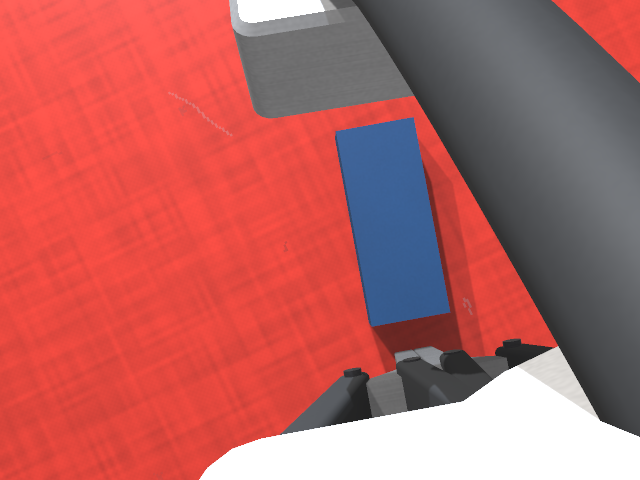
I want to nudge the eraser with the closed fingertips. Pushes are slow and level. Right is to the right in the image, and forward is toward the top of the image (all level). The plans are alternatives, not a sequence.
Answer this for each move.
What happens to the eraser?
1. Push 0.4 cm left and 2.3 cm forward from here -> It slides along with almost no turn.
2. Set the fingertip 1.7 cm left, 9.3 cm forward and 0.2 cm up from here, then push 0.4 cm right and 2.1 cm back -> It slides along with almost no turn.
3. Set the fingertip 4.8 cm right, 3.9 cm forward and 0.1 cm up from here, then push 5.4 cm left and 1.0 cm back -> It slides, and turns clockwise by about 30° (seen from above).
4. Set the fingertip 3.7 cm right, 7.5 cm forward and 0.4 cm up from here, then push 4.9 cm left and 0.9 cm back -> It slides, and turns counterclockwise by about 30° (seen from above).
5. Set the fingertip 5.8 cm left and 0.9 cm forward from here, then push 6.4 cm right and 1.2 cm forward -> It slides, and turns counterclockwise by about 40° (seen from above).
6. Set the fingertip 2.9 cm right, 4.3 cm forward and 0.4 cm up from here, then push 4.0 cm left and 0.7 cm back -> It slides, and turns clockwise by about 25° (seen from above).
